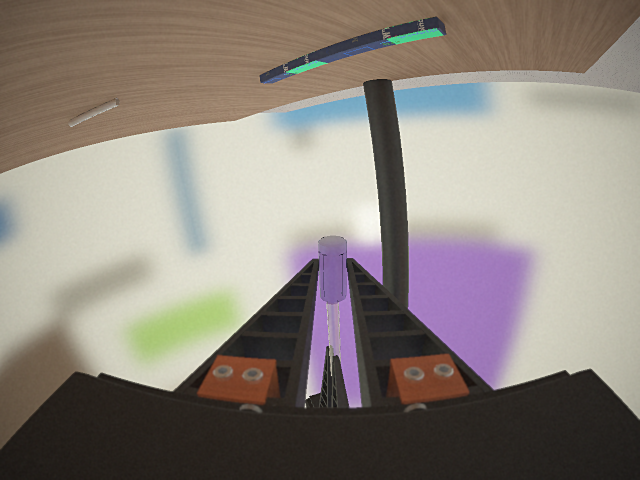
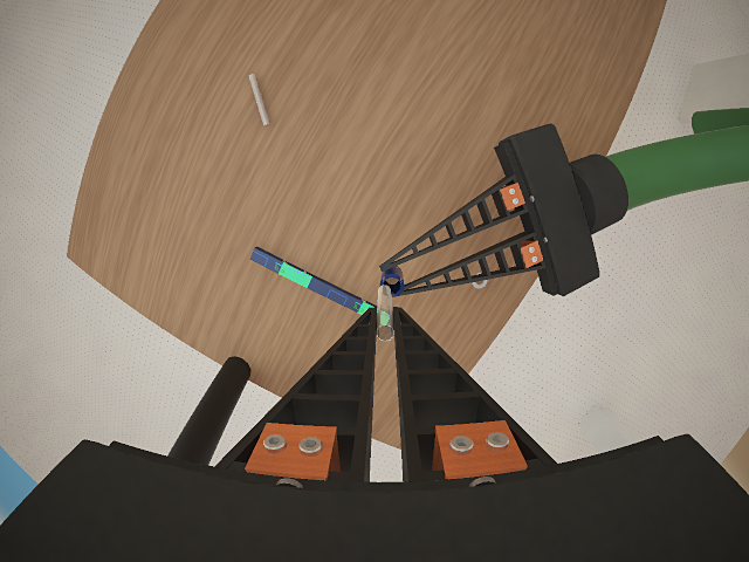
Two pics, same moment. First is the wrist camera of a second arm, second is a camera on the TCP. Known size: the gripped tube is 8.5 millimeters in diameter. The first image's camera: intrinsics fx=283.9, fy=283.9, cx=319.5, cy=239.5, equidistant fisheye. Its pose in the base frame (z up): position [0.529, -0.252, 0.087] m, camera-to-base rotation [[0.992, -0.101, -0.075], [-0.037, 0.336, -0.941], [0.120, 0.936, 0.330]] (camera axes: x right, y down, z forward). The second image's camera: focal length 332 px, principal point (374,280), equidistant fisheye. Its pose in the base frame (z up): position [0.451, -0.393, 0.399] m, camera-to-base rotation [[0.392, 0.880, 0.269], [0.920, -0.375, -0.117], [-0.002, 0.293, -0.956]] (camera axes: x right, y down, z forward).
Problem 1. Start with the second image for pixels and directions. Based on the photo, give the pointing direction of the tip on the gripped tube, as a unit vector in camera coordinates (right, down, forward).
[0.02, -0.24, 0.97]

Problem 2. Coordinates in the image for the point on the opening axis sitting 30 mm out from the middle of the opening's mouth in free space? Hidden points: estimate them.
(391,297)

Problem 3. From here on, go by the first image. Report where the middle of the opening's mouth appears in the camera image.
(333,295)

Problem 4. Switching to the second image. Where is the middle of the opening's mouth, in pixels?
(391,285)

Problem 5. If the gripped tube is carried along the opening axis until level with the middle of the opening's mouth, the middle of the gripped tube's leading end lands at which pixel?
(384,288)

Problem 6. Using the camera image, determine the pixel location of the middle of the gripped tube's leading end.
(384,291)

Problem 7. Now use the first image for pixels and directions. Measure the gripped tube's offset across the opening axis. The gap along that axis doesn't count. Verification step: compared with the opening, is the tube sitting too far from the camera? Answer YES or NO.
YES

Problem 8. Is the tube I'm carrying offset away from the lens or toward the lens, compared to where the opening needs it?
It's offset away from the lens.

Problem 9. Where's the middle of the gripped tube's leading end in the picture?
(332,301)

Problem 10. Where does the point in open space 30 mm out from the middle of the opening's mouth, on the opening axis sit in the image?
(333,331)

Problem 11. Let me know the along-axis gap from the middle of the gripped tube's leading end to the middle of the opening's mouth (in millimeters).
7.9 mm

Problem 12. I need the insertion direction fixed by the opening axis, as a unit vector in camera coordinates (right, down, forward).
[-0.03, -0.93, -0.36]

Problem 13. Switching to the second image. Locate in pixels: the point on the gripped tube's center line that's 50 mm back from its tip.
(385,316)

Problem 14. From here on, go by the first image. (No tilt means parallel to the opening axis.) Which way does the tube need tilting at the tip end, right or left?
Right

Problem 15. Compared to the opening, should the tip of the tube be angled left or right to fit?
Right.

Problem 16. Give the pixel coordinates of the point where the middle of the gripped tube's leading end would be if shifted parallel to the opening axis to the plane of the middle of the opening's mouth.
(332,291)

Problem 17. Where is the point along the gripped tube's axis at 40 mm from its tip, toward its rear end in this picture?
(334,346)
